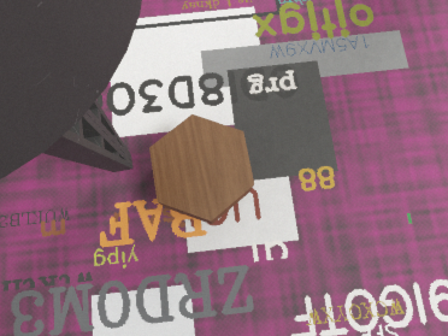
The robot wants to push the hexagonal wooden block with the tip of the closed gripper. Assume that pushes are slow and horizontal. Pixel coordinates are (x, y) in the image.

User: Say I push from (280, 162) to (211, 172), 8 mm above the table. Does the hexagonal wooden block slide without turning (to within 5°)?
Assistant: Yes.
